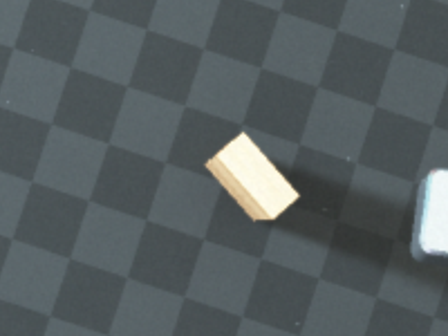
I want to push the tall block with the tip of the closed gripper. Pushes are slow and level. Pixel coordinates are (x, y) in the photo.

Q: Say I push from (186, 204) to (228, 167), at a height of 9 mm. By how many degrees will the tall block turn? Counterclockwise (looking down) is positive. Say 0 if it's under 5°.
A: -24
